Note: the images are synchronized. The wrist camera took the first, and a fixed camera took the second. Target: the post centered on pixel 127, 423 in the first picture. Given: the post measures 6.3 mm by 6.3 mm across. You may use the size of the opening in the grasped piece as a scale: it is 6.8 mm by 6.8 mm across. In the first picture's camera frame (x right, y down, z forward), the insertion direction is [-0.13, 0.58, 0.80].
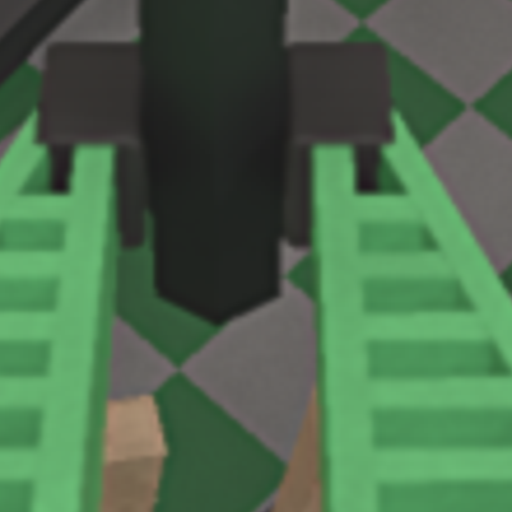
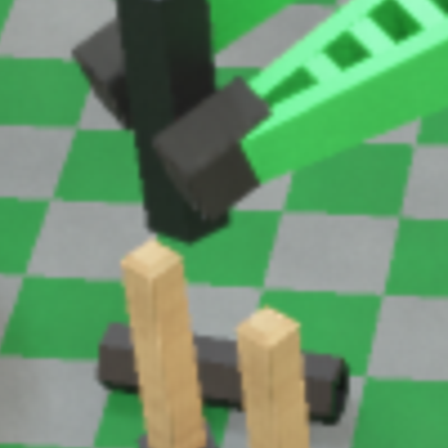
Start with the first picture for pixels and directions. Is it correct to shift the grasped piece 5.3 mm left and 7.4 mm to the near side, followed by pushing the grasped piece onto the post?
Not yet. Tilt the grasped piece's top 8 degrees right and 2 degrees to the near side, pivoting on its lower end. Roll it 14 degrees counterclockwise, as seen from its top. Then make that move, and slide it straight on.
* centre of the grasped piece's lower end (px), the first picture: (218,269)
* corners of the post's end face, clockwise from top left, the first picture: (95,402), (149,395), (160,443), (106,451)
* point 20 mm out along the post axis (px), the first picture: (146,317)
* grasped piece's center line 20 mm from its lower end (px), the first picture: (215,127)
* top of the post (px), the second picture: (266,320)
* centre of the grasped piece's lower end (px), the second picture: (188,211)
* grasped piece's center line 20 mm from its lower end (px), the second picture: (175,103)
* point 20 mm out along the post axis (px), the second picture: (254,206)
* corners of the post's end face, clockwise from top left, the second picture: (239,322), (266,303), (293,319), (266,338)
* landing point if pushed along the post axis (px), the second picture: (201,315)
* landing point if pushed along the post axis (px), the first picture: (196,367)
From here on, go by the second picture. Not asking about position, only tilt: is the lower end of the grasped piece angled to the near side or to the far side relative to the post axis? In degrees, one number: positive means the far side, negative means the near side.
8
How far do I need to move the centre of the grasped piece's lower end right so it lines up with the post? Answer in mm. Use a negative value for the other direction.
8.7
